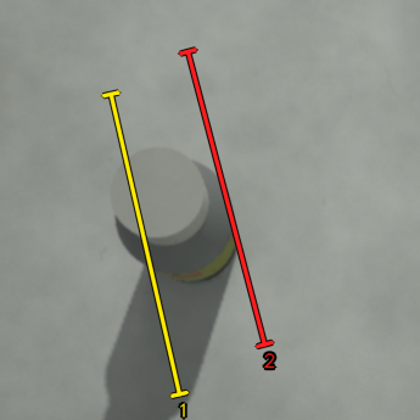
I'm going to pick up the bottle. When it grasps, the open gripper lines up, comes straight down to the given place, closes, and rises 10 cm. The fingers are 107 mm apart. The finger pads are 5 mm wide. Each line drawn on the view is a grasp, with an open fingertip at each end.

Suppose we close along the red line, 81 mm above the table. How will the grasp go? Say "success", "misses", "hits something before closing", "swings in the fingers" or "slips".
misses
